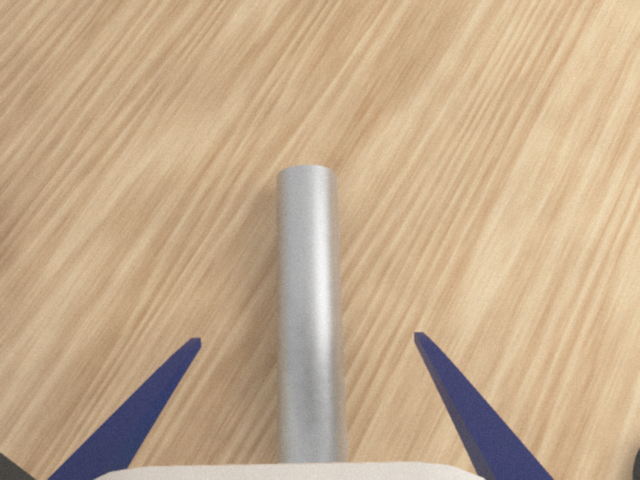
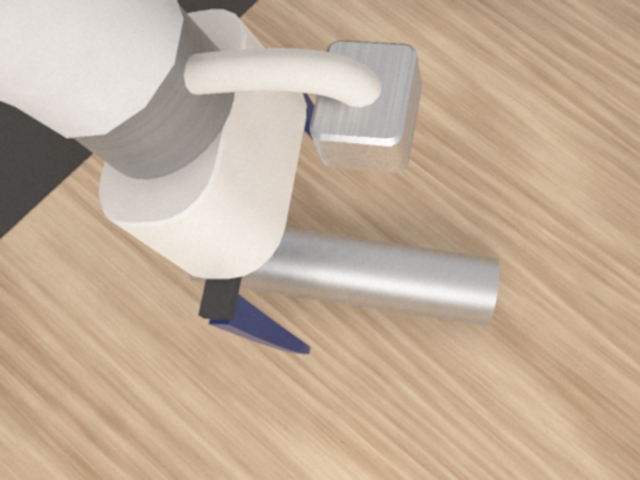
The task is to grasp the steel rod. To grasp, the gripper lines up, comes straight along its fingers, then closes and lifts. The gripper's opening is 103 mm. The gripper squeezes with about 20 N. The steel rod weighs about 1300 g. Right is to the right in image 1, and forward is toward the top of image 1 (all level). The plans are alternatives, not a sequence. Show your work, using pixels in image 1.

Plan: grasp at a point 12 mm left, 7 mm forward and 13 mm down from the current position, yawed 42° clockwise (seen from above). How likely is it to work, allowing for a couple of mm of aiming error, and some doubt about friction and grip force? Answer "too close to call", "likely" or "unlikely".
Open fingertips: [216, 259] and [361, 389]
Their height above the table: 27 mm
Way in: clear.
The fingers overlap it by 11 mm from their tips.
They meet a corner or a slope.
That's too steep for friction to hold.
Answer: unlikely

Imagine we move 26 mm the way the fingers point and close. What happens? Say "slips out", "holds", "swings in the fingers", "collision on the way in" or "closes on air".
Open fingertips: [218, 315] and [400, 310]
Their height above the table: 17 mm
Way in: clear.
The fingers overlap it by 22 mm from their tips.
Width at the pads: 36 mm
Once gripped, the pads press on it head-on.
Weight: about 1300 g
Center of mass: [309, 313]
The pads can hold that.
Answer: holds

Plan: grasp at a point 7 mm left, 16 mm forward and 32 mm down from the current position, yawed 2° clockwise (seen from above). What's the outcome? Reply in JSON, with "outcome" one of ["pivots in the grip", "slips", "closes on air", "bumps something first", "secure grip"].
Open fingertips: [213, 302] and [386, 303]
Their height above the table: 9 mm
Way in: clear.
The fingers overlap it by 32 mm from their tips.
Width at the pads: 36 mm
Once gripped, the pads press on it head-on.
Weight: about 1300 g
Center of mass: [309, 313]
The pads can hold that.
Answer: {"outcome": "secure grip"}
